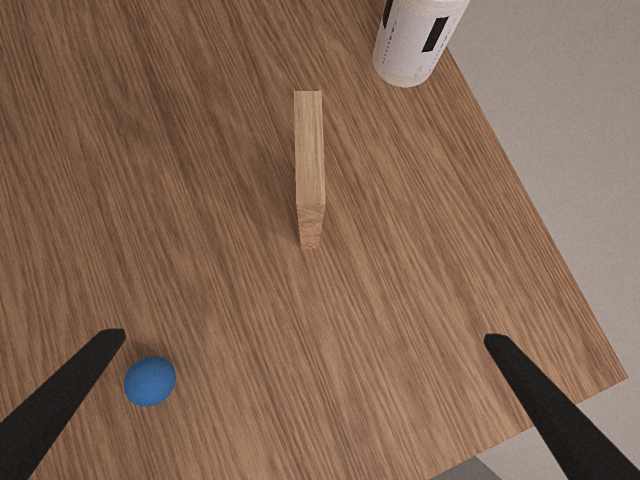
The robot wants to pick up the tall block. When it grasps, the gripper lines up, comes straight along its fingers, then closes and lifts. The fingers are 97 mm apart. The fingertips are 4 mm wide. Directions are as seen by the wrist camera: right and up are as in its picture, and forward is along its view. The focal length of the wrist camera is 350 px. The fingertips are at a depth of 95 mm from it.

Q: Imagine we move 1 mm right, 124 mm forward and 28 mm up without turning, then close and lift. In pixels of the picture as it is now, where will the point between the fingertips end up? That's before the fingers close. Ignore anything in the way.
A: (316, 237)

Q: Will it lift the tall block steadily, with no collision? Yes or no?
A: No
